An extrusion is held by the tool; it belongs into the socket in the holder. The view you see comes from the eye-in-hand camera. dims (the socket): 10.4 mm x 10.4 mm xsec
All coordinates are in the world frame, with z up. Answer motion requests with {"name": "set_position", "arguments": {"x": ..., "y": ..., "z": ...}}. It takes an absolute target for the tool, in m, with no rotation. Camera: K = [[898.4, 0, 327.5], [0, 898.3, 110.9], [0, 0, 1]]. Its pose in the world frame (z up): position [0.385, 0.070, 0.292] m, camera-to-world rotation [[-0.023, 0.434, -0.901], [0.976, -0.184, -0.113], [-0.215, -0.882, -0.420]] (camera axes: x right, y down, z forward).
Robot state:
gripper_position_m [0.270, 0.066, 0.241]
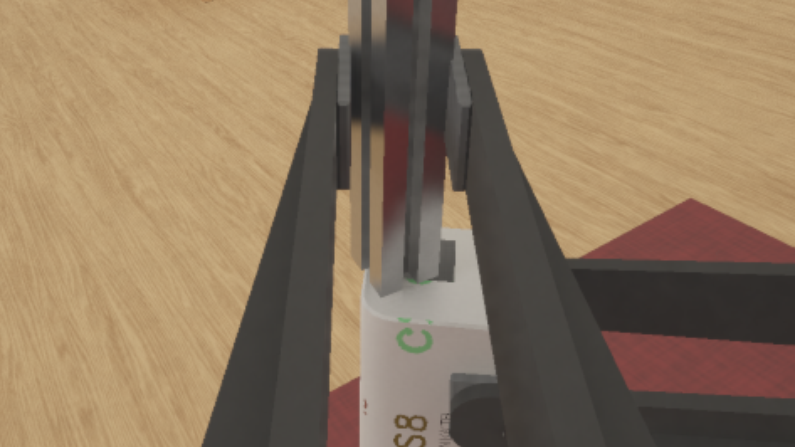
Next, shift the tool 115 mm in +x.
{"name": "set_position", "arguments": {"x": 0.385, "y": 0.066, "z": 0.241}}
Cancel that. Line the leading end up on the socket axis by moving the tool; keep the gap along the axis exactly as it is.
{"name": "set_position", "arguments": {"x": 0.267, "y": 0.071, "z": 0.240}}
